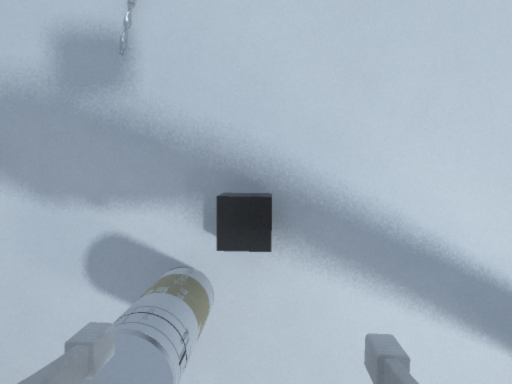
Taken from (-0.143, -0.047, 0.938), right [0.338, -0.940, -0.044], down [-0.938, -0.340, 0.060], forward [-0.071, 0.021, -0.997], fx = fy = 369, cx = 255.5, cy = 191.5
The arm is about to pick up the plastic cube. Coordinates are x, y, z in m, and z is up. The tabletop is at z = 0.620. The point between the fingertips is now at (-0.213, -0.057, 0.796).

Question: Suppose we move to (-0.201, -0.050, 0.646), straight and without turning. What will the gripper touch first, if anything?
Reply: Nothing

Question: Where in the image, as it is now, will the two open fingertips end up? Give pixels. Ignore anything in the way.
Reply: (189, 237) and (313, 241)

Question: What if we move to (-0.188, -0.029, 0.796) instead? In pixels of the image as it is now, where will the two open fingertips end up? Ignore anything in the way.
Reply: (66, 258) and (316, 266)

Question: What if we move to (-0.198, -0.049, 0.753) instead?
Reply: (144, 270) and (338, 277)

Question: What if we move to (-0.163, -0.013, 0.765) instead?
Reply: (87, 182) and (295, 188)
